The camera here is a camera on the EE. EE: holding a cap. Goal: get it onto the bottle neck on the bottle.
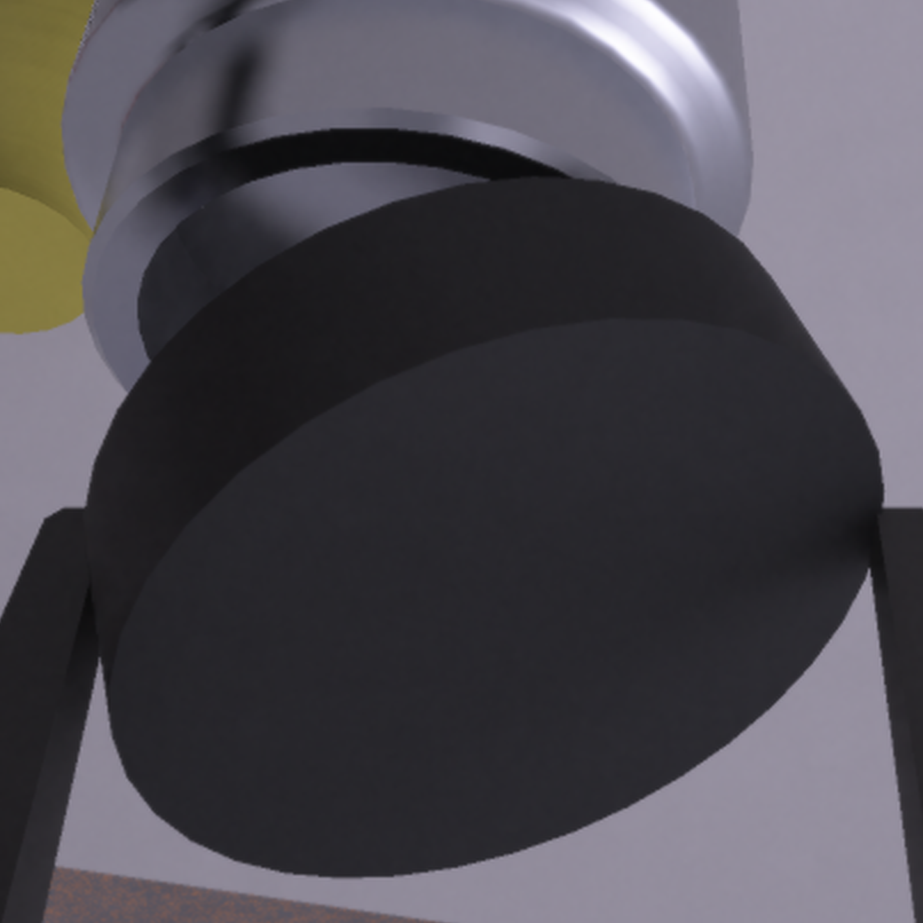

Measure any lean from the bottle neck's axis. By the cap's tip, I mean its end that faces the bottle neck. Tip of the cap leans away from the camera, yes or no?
Yes
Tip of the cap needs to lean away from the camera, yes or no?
No
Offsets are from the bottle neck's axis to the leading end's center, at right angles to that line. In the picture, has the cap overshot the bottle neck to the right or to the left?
It has overshot to the right.
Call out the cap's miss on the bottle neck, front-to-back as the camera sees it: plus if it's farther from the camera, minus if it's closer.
+0.6 mm
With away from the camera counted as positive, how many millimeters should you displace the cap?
-0.6 mm
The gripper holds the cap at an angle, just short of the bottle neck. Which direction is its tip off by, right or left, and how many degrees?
Left, 19 degrees
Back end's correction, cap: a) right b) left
b
